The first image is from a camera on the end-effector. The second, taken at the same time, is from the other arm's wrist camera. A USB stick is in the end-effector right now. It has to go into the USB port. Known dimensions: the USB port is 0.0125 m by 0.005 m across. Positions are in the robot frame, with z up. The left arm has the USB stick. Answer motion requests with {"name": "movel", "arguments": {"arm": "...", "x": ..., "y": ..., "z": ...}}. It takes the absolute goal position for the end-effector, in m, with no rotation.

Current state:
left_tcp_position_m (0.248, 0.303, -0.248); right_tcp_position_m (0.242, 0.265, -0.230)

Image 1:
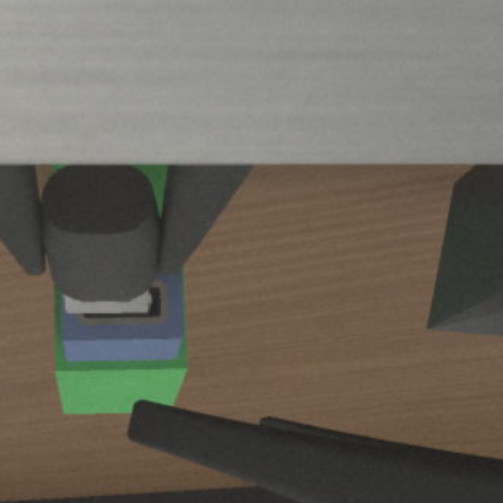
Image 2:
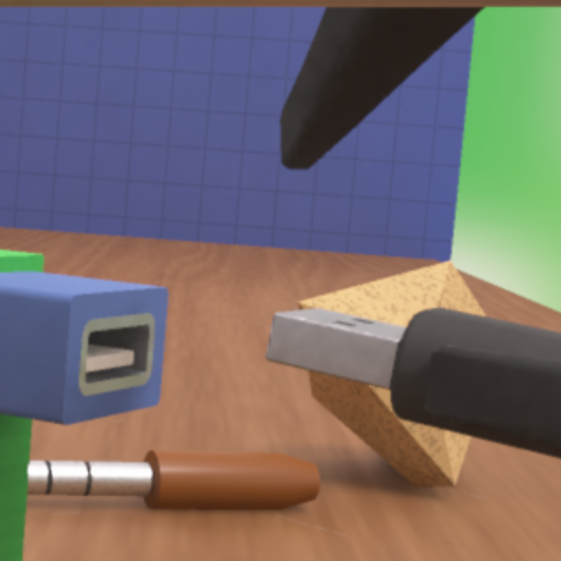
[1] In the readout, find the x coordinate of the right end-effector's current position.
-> 0.242 m
